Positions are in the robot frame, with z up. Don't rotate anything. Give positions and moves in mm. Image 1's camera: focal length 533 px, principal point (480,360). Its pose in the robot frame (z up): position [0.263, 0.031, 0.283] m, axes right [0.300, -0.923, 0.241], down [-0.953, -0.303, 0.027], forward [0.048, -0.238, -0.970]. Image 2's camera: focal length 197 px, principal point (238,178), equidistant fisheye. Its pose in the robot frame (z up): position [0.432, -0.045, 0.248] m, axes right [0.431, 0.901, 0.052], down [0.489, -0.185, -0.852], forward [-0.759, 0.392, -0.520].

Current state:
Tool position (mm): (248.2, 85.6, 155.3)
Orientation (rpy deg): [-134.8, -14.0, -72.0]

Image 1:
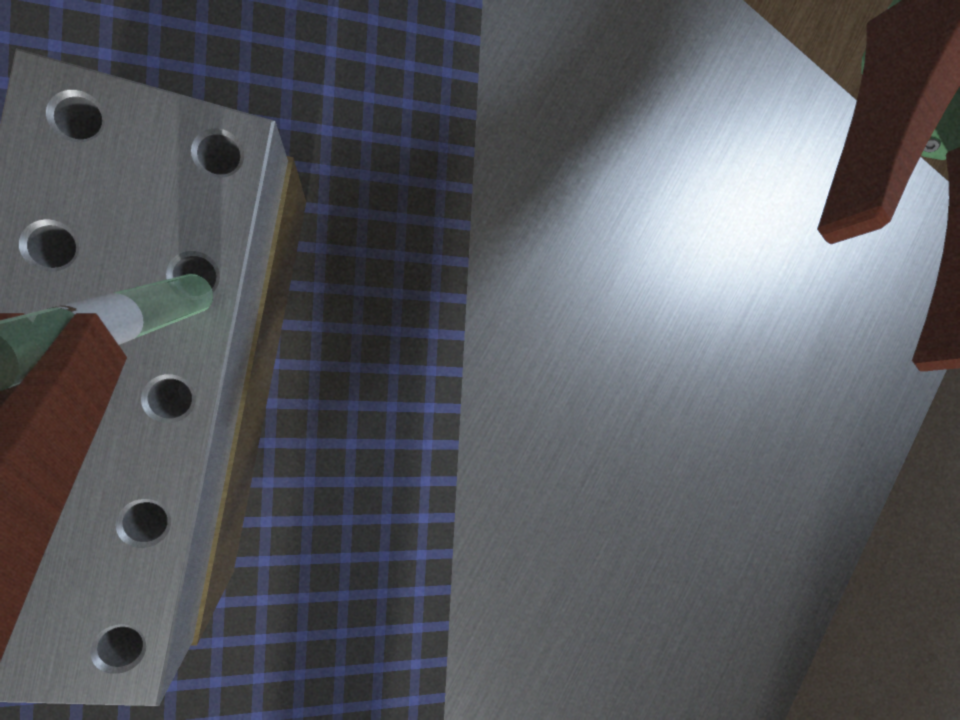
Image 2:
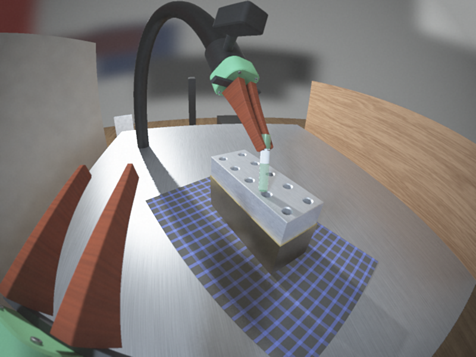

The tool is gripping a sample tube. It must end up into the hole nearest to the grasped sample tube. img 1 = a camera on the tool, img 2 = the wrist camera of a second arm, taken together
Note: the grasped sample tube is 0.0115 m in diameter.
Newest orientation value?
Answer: [-134.8, -14.0, -72.0]
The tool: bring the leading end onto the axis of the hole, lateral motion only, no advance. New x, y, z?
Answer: (253.1, 88.4, 155.3)
